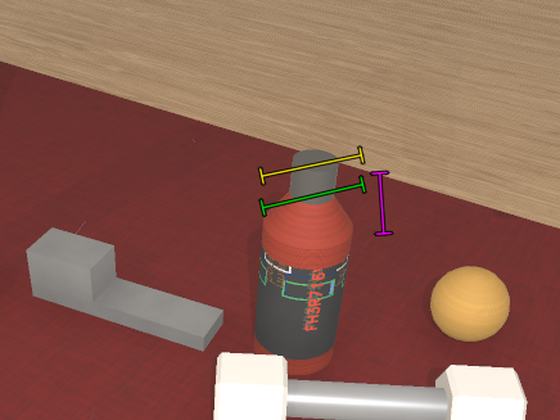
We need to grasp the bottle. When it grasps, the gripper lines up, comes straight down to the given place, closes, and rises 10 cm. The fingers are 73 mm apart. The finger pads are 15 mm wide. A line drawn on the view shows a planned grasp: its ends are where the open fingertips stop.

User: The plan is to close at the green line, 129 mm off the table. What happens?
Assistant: It's held firmly, and lifts cleanly.
